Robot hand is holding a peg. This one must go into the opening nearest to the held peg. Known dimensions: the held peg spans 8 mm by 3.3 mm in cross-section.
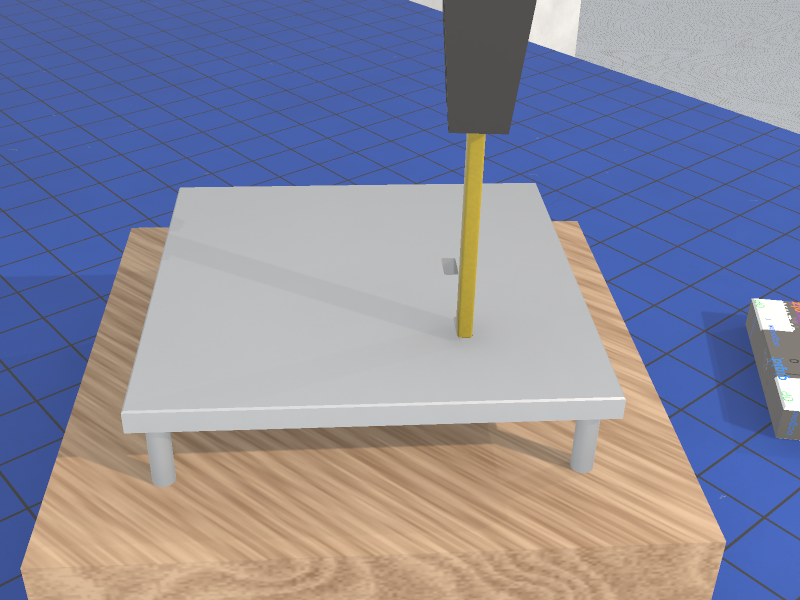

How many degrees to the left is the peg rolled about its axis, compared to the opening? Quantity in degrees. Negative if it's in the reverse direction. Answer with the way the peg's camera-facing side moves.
5
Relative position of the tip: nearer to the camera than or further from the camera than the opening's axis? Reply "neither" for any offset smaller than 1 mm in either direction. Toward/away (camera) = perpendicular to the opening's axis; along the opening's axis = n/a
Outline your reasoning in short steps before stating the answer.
Tip at (464,328), opening at (463,326)
Gap along the axis ≈ 1.4 mm
Pushed straight in, it lands at (463,333)
Its miss has a component of 6.9 px nearer to the camera
Scale that way ≈ 2.47 px/mm
Offset = 6.9 / 2.47 = 2.8 mm
Answer: nearer
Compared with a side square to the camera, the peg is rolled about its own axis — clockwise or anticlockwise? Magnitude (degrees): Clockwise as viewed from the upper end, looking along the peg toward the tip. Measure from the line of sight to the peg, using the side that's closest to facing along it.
anticlockwise, 4 degrees
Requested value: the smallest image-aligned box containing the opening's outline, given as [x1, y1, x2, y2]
[452, 316, 473, 337]
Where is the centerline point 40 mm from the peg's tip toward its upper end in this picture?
(474,162)
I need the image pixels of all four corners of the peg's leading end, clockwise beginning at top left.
(456,318), (470,318), (472,338), (457,338)
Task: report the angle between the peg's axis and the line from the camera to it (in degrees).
57 degrees
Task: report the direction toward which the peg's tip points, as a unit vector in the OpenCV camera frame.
[-0.02, 0.85, 0.53]
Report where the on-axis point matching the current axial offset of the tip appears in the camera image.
(463,321)
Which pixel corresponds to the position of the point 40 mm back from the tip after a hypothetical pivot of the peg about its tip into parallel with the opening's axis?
(474,162)
